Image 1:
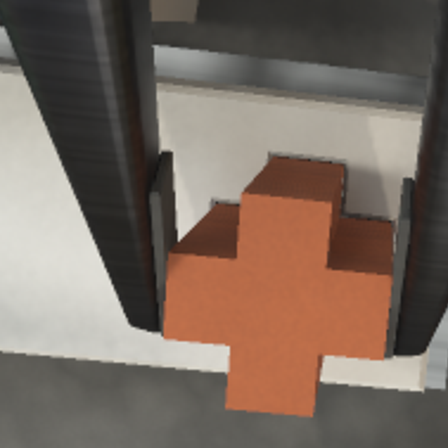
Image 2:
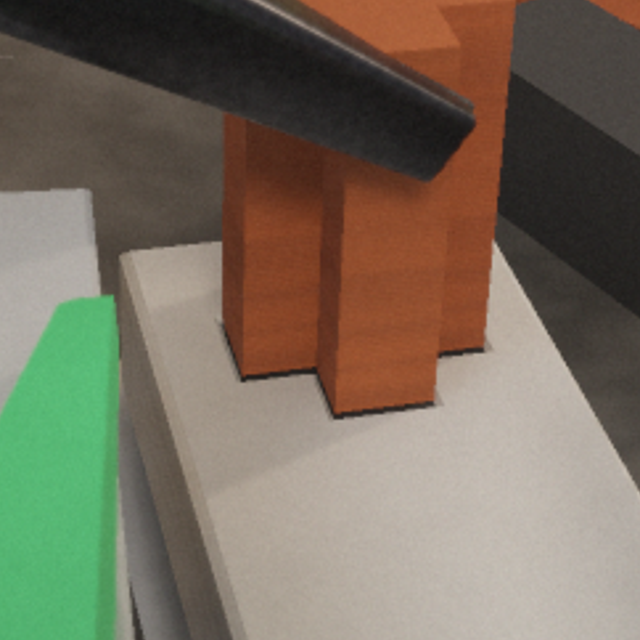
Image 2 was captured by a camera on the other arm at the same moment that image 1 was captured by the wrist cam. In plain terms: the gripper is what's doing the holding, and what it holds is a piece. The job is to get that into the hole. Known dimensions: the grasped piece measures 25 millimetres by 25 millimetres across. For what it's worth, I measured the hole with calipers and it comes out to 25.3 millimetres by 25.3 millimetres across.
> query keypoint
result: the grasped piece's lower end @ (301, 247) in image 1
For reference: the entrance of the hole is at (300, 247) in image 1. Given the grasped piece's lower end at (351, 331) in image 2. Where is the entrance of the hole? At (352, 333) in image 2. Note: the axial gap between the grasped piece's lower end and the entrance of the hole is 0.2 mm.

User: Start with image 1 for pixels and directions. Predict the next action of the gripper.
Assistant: It's lined up and straight, so push it straight in.
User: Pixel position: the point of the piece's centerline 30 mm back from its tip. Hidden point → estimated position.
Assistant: (284, 291)
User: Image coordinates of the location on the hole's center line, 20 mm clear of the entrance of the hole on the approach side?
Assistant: (290, 274)
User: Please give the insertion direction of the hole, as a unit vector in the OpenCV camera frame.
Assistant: [-0.06, -0.25, 0.97]
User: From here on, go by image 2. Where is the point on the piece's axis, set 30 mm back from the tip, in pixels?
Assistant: (364, 72)
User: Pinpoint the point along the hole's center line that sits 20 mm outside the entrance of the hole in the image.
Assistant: (360, 165)
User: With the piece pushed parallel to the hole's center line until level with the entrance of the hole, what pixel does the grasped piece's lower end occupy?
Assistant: (351, 332)
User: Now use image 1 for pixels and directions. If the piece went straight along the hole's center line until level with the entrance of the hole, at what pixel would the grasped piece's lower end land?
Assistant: (301, 247)
